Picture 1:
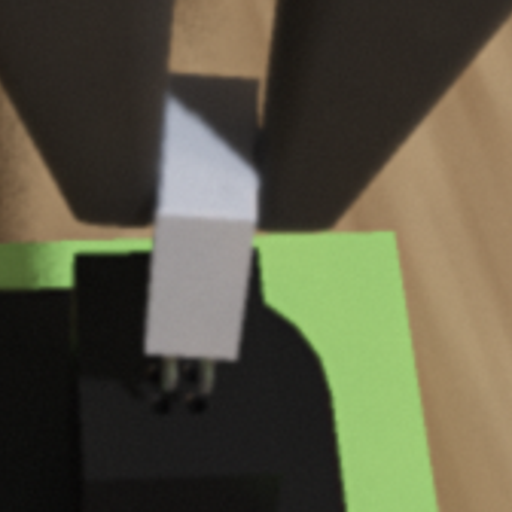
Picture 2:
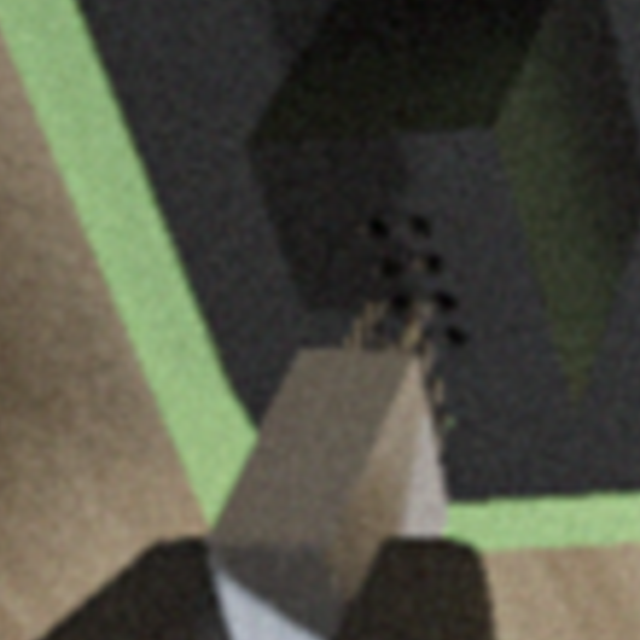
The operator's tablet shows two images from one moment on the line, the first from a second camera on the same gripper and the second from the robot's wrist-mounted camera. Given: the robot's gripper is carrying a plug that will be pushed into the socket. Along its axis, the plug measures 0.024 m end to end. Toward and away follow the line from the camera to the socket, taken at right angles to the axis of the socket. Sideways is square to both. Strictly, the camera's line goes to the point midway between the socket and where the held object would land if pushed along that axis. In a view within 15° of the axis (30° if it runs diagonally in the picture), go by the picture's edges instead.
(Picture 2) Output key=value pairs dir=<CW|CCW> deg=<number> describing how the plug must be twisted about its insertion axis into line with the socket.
dir=CCW deg=6.8
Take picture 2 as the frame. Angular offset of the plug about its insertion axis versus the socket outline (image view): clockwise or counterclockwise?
clockwise
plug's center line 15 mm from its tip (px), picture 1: (201, 220)
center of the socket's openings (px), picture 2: (415, 284)
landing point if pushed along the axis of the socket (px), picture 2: (433, 310)
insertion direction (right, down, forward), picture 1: [-0.05, 0.61, 0.79]
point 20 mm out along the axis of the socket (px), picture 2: (320, 488)
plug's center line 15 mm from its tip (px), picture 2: (337, 524)
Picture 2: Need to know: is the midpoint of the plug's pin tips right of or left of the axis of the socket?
right
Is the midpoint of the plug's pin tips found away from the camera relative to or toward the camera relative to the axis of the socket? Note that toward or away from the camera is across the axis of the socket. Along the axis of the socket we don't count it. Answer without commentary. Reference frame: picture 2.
away
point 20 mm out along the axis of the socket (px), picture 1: (190, 204)
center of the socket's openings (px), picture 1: (175, 359)
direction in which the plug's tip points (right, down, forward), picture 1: [-0.05, 0.61, 0.79]
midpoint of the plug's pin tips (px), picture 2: (408, 365)
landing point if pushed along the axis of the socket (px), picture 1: (183, 380)
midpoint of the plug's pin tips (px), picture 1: (188, 339)
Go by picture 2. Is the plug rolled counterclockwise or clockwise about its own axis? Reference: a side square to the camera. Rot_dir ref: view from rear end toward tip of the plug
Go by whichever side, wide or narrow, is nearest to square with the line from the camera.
counterclockwise
